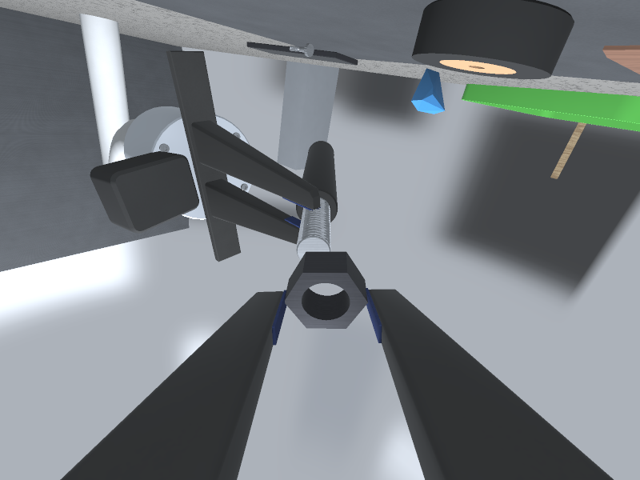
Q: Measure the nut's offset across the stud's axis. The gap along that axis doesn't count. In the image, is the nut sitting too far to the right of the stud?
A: Yes
